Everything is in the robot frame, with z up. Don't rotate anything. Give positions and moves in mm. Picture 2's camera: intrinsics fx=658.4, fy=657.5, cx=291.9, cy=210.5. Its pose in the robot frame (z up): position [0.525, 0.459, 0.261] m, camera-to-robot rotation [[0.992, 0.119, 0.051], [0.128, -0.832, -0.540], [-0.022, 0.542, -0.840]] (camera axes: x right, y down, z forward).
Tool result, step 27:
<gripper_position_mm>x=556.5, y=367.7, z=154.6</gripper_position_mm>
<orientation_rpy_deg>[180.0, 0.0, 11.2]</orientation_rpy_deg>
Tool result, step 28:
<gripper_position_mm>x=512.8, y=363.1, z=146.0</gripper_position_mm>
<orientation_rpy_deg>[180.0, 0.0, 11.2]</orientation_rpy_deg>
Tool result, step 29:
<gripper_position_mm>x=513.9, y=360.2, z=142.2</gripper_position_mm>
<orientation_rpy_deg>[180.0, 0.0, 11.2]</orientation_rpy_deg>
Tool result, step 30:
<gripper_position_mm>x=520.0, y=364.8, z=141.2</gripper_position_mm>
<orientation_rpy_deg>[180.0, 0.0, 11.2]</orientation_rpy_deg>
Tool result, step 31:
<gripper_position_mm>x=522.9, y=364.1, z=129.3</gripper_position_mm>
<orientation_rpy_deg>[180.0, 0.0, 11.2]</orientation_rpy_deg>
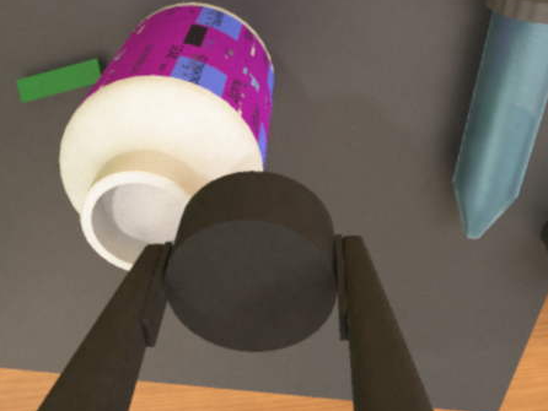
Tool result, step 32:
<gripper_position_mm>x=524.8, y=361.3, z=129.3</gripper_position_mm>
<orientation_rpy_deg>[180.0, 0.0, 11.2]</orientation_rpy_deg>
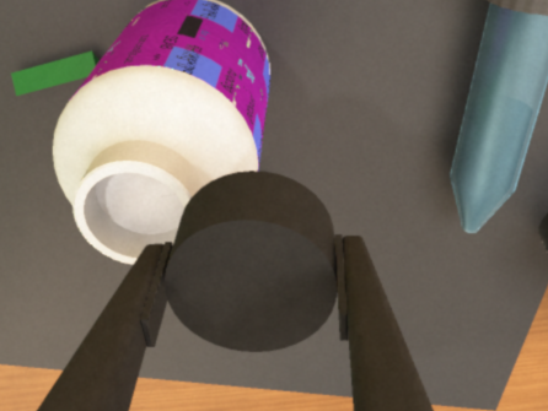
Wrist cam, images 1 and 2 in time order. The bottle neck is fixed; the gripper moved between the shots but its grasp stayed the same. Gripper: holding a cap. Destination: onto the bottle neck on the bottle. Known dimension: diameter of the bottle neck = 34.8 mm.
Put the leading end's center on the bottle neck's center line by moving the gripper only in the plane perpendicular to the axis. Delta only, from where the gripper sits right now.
x=-34.0, y=-6.6, z=0.0
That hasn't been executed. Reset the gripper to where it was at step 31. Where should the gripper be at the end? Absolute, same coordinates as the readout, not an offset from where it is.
x=522.9, y=364.1, z=129.3
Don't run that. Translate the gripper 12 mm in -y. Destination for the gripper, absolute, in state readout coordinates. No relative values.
x=524.8, y=349.3, z=129.3
